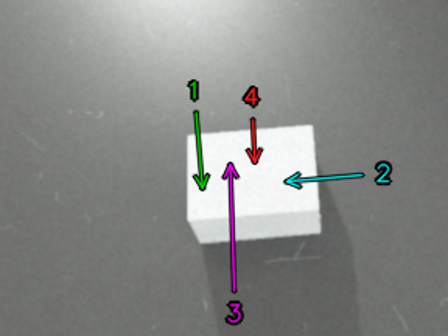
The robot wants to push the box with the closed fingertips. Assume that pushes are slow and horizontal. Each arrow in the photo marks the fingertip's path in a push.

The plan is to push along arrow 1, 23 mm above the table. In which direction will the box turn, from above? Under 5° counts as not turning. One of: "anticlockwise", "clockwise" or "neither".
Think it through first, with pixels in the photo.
The push goes from [196, 112] to [202, 188].
In the photo, it goes mostly down.
The center of mass is at [255, 185].
The push's line passes left of the center of mass.
Pushing down, left of the center of mass, turns it counterclockwise.
Answer: anticlockwise
